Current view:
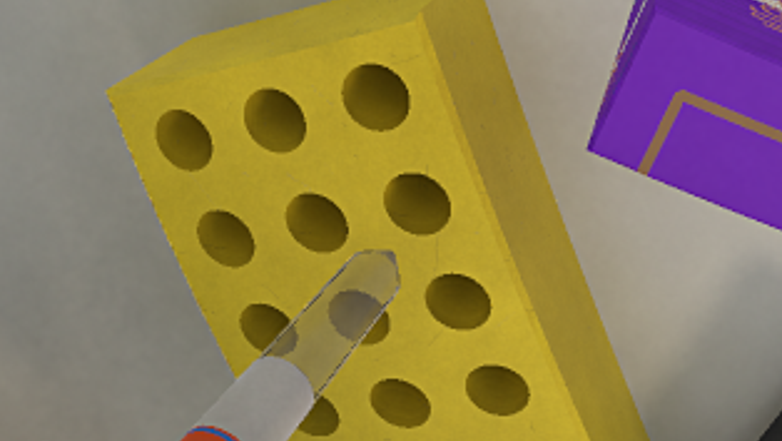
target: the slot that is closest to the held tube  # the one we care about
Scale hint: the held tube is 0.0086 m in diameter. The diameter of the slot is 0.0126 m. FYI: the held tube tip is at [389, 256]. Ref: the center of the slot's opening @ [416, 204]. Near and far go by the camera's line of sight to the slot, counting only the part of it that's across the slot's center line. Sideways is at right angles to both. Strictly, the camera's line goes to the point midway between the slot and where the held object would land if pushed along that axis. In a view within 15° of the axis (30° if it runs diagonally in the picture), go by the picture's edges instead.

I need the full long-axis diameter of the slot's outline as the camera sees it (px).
71
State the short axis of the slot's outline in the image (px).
58
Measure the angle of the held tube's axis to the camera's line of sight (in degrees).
32
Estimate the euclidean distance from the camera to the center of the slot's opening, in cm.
18.6 cm
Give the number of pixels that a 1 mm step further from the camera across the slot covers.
4.7
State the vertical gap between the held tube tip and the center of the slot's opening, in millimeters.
26.4
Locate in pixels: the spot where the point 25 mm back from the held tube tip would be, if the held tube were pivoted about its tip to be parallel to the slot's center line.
[334, 344]
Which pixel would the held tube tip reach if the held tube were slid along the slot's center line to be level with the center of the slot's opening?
[434, 185]
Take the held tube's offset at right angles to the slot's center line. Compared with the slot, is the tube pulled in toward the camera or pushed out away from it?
Pulled in
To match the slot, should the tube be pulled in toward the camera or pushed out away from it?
Pushed out
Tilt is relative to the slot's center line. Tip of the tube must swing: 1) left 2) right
1
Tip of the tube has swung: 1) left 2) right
2
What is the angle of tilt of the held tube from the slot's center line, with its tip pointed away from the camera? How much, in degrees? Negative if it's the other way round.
+3
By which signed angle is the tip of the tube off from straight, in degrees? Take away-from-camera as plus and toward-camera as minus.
+3°
